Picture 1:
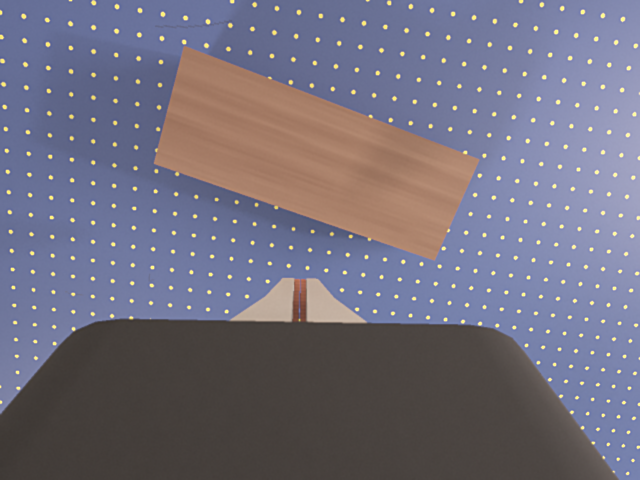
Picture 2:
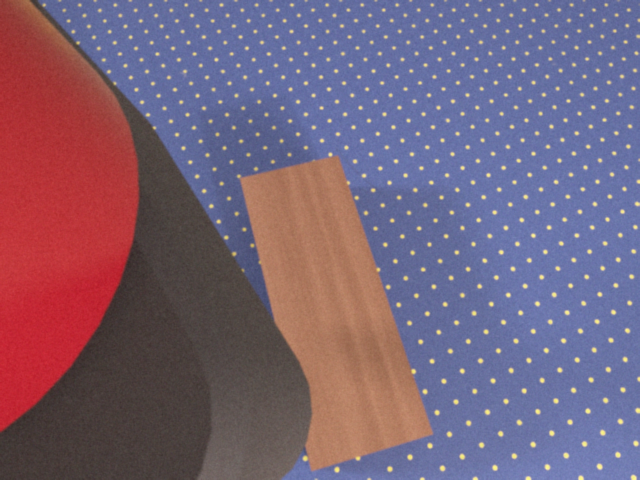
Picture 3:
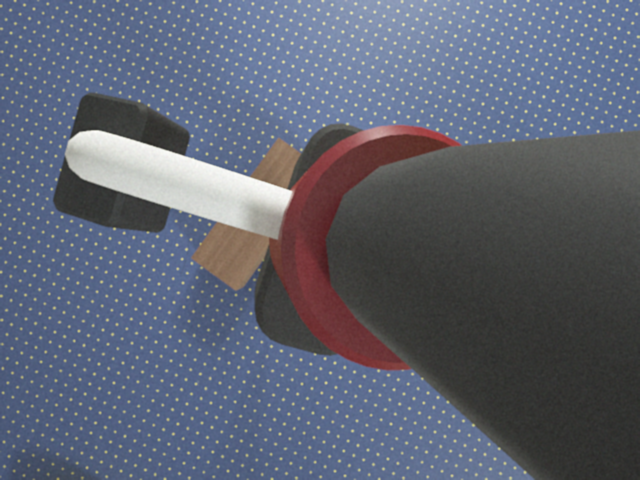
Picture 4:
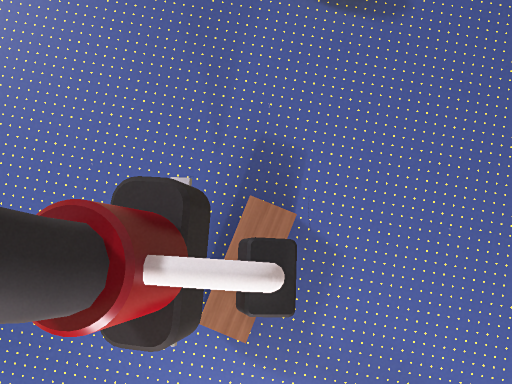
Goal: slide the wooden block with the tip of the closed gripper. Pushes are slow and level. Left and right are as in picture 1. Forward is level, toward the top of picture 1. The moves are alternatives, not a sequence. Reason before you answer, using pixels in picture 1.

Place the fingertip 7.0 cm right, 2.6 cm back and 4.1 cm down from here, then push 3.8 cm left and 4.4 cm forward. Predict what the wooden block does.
Center of mass: [317, 159]
Path: [444, 303] to [369, 214]
Looking along the push, its line passes 0.1 cm right of the center of mass.
The fingertip meets that side 61° from head-on, so it slides along it, and the force ends up right of the center of mass.
That turns it counterclockwise.
Answer: It slides, and turns counterclockwise by about 10° (seen from above).

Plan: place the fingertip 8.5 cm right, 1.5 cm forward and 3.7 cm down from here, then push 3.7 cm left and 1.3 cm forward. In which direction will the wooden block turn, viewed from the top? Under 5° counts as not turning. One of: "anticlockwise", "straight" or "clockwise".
Center of mass: [317, 159]
Path: [487, 221] to [408, 192]
The line of the push goes through the center of mass.
That leaves almost no lever to turn it.
Answer: straight

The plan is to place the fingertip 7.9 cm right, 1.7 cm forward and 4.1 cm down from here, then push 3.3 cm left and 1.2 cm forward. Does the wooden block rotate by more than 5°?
Center of mass: [317, 159]
Path: [472, 215] to [403, 190]
The line of the push goes through the center of mass.
That leaves almost no lever to turn it.
Answer: No

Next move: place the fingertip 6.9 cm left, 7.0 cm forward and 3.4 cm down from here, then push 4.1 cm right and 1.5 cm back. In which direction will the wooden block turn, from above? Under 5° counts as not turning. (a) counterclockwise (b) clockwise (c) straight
Center of mass: [317, 159]
Path: [125, 90] to [230, 128]
The line of the push goes through the center of mass.
That leaves almost no lever to turn it.
Answer: c

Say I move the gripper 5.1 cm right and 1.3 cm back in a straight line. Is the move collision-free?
Path of the gripper's tip: [300, 283] to [436, 313]
Height above the table: 4.8 cm to 4.8 cm
Nothing is in the way.
Answer: Yes

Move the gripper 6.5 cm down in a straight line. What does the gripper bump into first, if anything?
Path of the gripper's tip: [300, 283] to [301, 239]
Height above the table: 4.8 cm to -1.7 cm
After 4.9 cm, a finger hits the table at [304, 251].
Answer: The table

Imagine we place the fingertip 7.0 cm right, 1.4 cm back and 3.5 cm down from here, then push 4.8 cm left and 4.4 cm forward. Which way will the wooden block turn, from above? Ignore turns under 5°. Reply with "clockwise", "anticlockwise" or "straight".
Center of mass: [317, 159]
Path: [451, 282] to [351, 188]
Looking along the push, its line passes 0.1 cm right of the center of mass.
That leaves almost no lever to turn it.
Answer: straight
